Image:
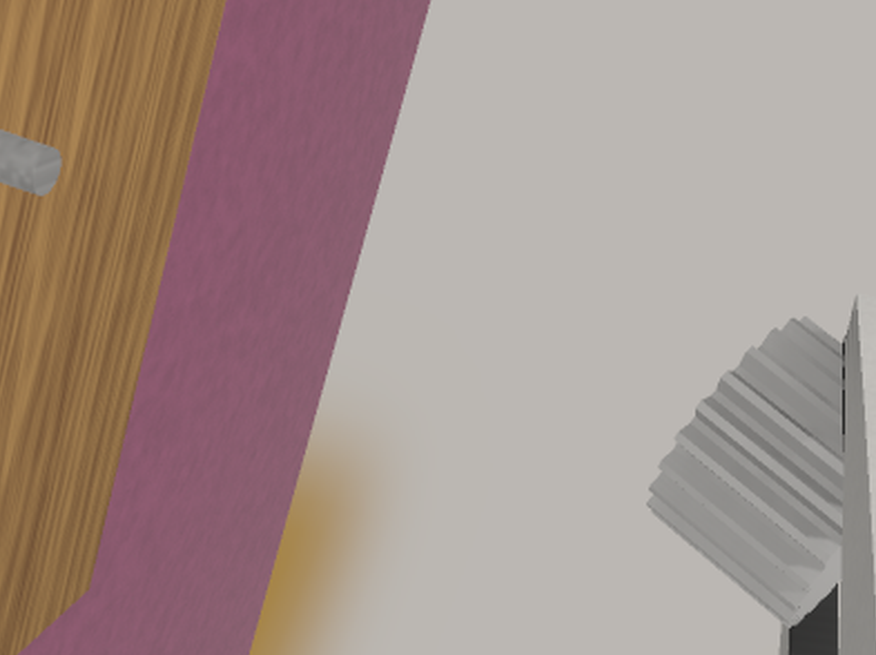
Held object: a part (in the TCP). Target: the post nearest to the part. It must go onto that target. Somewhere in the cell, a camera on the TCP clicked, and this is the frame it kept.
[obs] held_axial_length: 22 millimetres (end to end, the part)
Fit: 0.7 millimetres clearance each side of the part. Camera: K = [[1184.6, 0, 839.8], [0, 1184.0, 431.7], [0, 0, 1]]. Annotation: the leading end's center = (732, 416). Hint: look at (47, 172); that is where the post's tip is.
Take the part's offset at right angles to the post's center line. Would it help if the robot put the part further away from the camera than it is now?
No
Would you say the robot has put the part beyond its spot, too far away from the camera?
Yes
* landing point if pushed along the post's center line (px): (55, 188)
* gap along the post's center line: 79.6 mm
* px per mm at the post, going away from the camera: 4.4
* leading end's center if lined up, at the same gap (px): (739, 406)
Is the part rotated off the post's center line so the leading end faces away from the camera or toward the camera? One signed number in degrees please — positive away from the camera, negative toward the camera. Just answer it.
23
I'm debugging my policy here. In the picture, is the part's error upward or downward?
Downward
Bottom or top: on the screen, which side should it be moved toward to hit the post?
top
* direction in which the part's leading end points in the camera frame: [-0.77, -0.61, 0.17]
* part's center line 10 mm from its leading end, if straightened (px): (806, 441)
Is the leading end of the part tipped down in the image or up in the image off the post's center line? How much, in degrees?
20° up
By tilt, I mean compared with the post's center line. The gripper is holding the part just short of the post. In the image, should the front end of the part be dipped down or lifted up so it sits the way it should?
down
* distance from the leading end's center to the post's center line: 3.4 mm
